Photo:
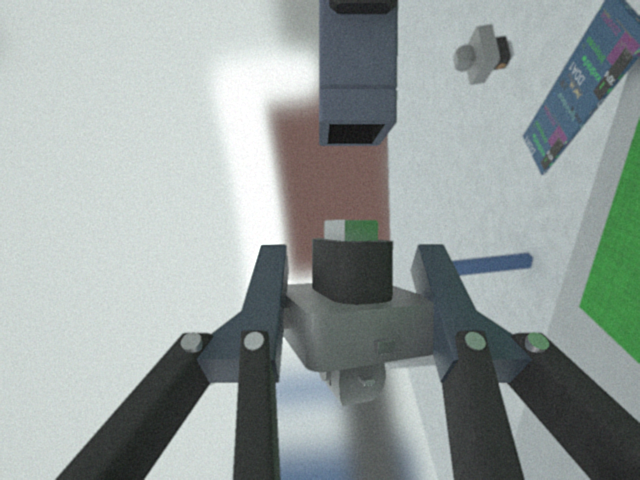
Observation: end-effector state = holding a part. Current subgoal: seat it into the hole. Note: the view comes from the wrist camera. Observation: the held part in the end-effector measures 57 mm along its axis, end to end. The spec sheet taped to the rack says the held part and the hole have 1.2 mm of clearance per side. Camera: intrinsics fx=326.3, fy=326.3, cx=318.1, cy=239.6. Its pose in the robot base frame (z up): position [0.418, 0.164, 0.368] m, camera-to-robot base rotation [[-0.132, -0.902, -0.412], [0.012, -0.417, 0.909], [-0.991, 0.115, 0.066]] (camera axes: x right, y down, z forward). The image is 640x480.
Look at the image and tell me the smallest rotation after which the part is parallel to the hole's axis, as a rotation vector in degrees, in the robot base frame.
[0, 0, 0]
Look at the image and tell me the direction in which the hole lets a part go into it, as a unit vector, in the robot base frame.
[0.92, 0.37, -0.12]
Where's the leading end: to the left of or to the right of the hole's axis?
Left
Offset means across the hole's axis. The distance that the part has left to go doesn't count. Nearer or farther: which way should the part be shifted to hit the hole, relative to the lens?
Nearer
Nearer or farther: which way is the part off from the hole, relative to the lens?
Farther
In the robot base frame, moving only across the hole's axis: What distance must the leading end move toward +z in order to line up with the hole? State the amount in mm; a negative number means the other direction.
0
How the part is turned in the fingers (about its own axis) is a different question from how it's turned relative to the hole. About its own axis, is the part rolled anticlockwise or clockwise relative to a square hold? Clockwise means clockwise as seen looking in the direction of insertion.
Clockwise
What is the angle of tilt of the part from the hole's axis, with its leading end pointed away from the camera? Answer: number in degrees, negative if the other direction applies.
0.0
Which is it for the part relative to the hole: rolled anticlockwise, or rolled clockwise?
Clockwise
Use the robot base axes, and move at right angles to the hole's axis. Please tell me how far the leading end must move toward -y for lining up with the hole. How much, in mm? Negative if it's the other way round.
15
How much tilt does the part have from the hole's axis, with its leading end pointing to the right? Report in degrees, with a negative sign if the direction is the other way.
0.0
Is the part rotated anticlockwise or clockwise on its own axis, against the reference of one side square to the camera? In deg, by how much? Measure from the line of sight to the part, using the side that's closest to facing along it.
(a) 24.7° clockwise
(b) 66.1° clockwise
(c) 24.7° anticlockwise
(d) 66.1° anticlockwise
a
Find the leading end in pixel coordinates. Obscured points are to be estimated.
[349, 220]
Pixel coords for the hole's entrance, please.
[353, 135]
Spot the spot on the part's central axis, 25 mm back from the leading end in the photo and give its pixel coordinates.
[349, 297]
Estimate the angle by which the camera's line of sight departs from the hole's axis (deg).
75.0
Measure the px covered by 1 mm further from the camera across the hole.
1.0
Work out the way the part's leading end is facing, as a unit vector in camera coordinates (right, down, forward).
[0.00, -1.00, -0.05]
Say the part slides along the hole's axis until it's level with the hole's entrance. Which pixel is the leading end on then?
[350, 148]
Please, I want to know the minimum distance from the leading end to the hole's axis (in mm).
16
